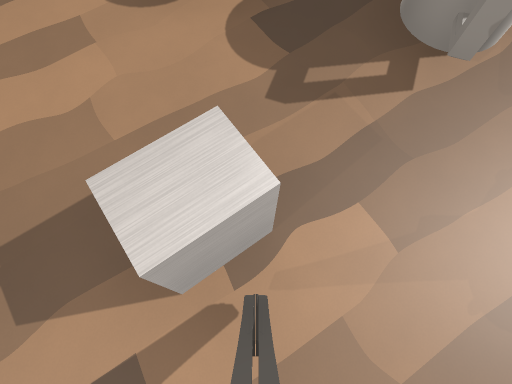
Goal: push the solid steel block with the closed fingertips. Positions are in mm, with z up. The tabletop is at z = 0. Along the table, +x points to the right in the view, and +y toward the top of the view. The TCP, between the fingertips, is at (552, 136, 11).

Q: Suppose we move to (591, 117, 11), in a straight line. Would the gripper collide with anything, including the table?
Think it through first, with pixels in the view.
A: Path of the gripper's tip: (255, 300) to (354, 348)
Height above the table: 11 mm to 11 mm
Nothing is in the way.
Answer: No.

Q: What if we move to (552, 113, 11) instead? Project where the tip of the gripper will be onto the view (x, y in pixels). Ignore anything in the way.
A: (255, 361)

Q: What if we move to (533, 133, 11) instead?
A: (210, 306)
